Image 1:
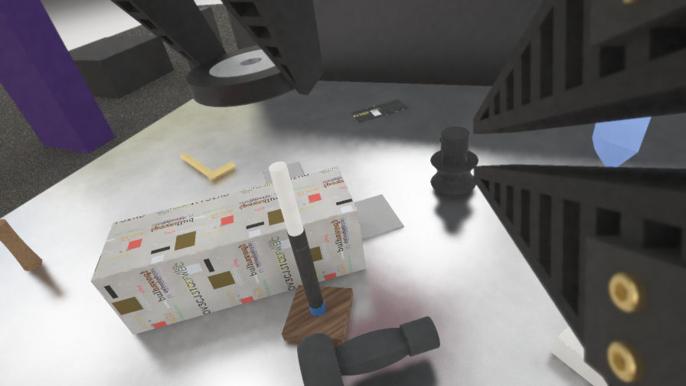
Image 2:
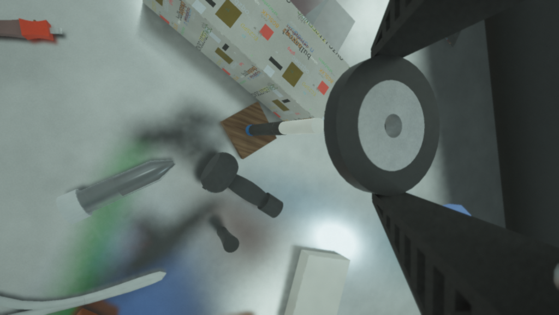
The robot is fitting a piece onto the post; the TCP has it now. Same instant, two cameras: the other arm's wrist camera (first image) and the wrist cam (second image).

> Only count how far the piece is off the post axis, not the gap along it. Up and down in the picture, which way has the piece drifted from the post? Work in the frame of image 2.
Down
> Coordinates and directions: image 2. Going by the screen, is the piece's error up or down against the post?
The error is down on the screen.
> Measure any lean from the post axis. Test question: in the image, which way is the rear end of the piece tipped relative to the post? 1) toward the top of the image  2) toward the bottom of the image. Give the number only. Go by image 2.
1
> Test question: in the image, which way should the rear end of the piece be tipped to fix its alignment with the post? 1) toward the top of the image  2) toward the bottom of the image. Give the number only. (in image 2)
2
